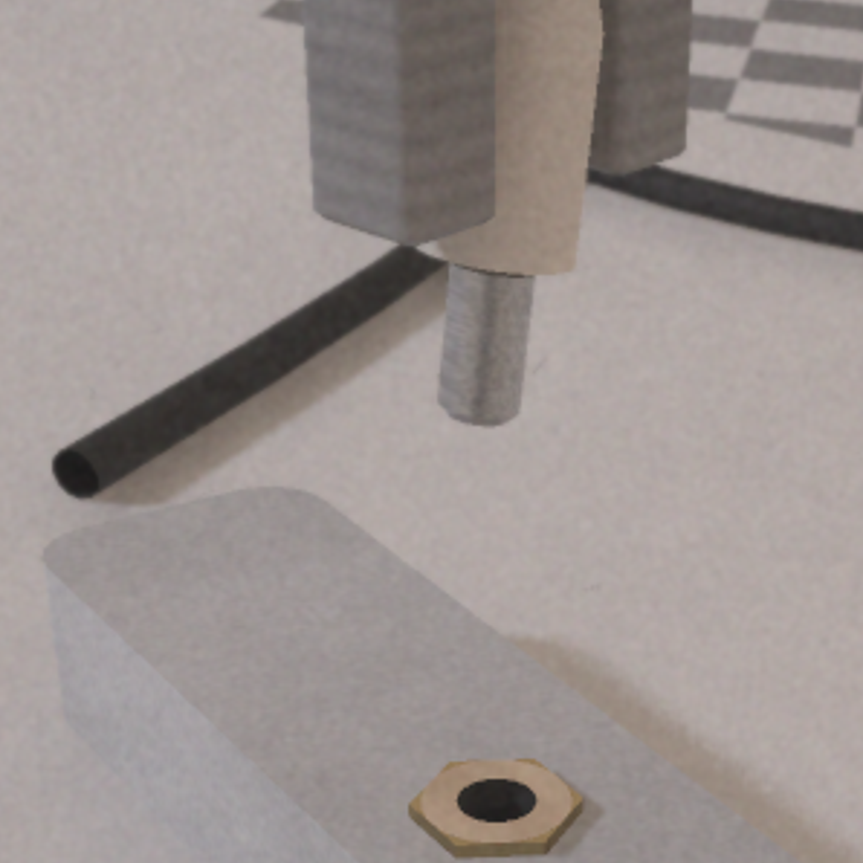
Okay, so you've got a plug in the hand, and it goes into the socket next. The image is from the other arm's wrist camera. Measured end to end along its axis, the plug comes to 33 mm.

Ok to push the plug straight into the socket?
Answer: Not yet. Tilt the plug's back end 6° left and 8° toward the camera, pivoting on its leading end. Shift the plug 1 mm right and 1 mm toward the camera. Then slide it straight in.
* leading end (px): [477, 417]
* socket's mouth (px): [496, 800]
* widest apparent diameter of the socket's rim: 80 px
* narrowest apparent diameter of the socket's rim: 44 px
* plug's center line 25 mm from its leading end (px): [518, 28]
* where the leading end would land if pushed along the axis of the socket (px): [481, 793]
